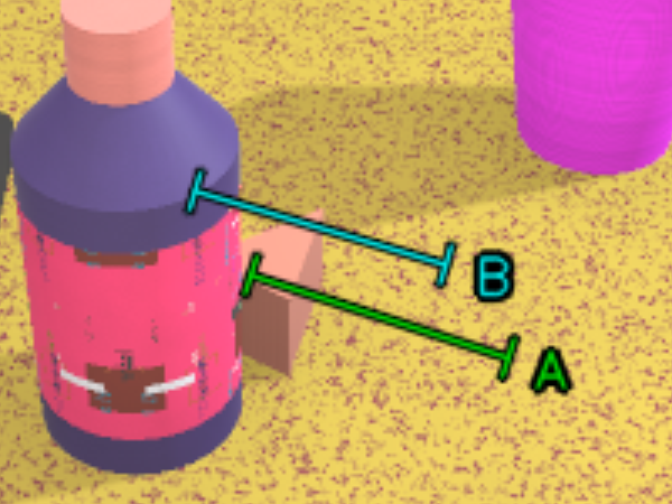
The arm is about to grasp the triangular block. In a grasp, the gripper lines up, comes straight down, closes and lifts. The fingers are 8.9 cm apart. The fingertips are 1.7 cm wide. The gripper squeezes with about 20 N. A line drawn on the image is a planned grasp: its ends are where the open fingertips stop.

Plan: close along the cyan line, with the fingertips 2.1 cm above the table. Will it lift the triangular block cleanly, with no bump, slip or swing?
Yes
